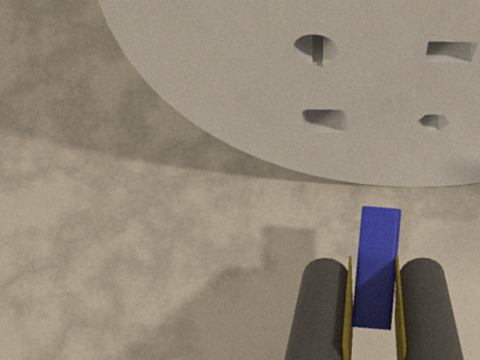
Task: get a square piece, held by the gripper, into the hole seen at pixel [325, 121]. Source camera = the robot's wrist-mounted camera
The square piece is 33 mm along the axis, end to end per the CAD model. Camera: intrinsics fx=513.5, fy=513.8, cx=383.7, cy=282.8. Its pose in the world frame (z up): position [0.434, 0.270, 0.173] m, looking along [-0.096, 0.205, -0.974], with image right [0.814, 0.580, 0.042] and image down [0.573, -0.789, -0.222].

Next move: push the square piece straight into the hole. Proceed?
No. Swing the square piece's tail end 5° to the right and 9° toward the viewer, pivoting on its tip. Move the square piece 15.7 mm to the left and 7.6 mm toward the viewer. Then push it straight in.

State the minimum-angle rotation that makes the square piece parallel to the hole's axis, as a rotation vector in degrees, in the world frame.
[-7, -5, 5]

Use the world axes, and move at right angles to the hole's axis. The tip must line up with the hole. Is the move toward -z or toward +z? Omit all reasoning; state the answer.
+z

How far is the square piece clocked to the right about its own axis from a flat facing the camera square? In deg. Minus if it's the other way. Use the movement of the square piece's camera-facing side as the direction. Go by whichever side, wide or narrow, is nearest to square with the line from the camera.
-1

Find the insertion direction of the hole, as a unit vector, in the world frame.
[-0.59, 0.81, 0.00]

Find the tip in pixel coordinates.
(381, 211)

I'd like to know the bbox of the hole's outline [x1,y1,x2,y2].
[300, 109, 347, 132]

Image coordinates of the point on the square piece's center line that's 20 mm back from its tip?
(375, 282)

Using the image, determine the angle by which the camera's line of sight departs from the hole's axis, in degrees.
60

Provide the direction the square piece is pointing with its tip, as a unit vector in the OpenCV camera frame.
[0.09, -0.99, 0.07]

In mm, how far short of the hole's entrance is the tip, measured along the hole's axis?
22.9 mm

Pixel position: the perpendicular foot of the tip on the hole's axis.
(323, 200)

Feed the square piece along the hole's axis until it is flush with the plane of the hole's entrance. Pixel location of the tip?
(380, 136)
